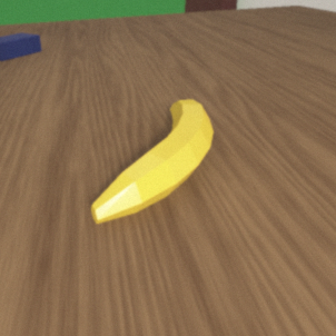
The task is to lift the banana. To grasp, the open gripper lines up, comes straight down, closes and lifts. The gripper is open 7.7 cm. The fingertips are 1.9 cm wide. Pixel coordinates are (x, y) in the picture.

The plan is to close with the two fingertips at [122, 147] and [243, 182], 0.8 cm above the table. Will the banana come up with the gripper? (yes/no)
yes
